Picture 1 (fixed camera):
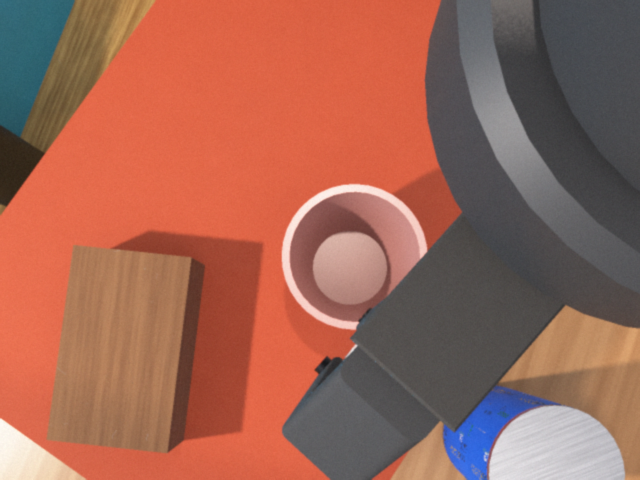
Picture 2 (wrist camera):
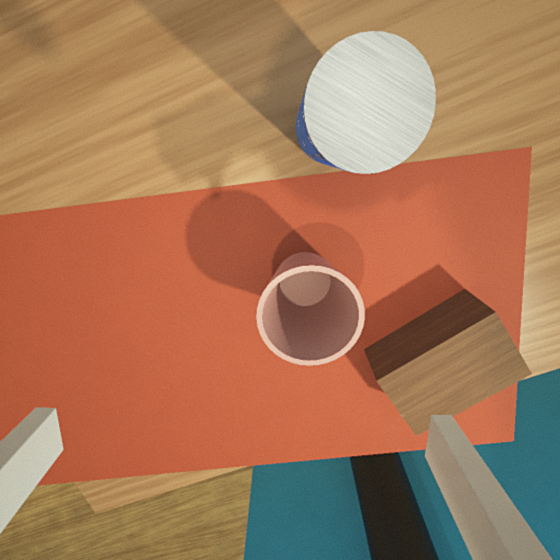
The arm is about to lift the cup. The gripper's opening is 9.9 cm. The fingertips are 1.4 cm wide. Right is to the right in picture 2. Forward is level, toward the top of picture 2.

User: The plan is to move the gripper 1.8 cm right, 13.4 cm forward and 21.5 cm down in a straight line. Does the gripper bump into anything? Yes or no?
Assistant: Yes
